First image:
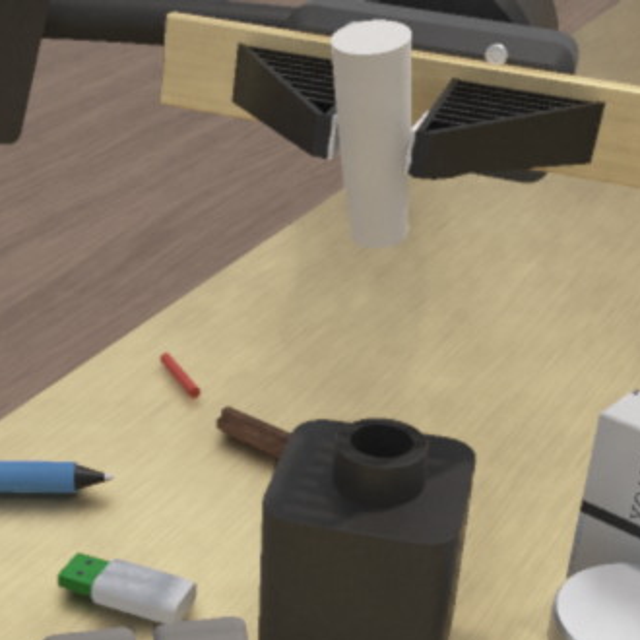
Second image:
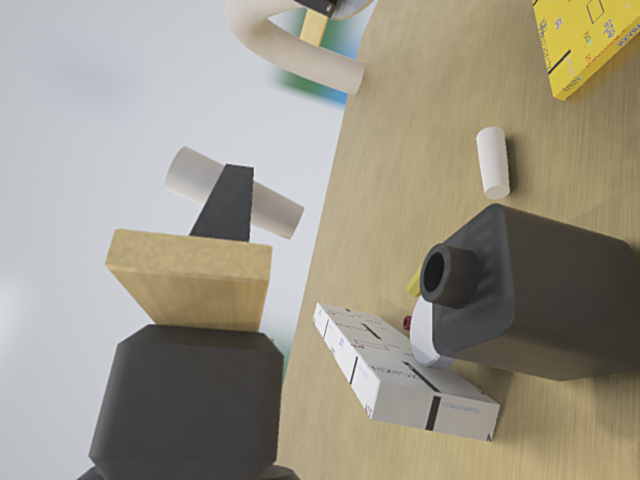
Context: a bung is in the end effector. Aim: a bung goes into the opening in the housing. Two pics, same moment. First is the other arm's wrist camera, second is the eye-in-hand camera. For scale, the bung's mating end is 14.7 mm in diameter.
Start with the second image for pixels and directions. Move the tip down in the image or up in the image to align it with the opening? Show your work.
Tip at (296, 223), opening at (433, 272)
Gap along the axis ≈ 54.1 mm
Pushed straight in, it lands at (439, 260)
Its miss has a component of 12.5 px up in the image
Scale that way ≈ 2.71 px/mm
Offset = 12.5 / 2.71 = 4.6 mm
Answer: Down
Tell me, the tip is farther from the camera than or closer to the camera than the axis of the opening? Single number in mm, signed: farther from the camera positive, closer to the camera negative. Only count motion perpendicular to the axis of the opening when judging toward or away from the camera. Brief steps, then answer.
The second image: tip at (296, 223), opening at (433, 272)
The first image: tip at (378, 233), opening at (381, 441)
Let g be the gap along the axis, d the offset away from the second image's camera, and s the offset downward in the second image
s ≈ -4.6 mm
In the second image it looks 47.4 mm out along the axis: 0.9 g + 0.44 d + 0.01 s = 47.4
In the first image it looks -4.9 mm across the axis (right is positive): 0.8 d + 0.6 s = -4.9
Solving: g = 54.0 mm, d = -2.7 mm
Answer: -2.7
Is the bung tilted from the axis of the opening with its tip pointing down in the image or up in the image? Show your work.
Tip at (296, 223)
30 mm back along its center line: (215, 185)
If it were straight, that would be at (209, 200)
The difference has a component of 15.8 px up in the image
At about 3.0 px/mm, that's 15.8 / 3.0 = 5.3 mm
Its rear end leans asin(5.3 / 30) = 10° that way, so its tip points down in the image
Answer: Down
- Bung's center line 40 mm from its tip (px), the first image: (371, 54)
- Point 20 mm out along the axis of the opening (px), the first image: (388, 368)
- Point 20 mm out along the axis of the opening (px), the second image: (383, 259)
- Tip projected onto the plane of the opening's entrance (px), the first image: (361, 443)
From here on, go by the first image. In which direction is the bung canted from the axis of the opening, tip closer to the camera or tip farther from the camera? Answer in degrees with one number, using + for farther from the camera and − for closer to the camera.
8
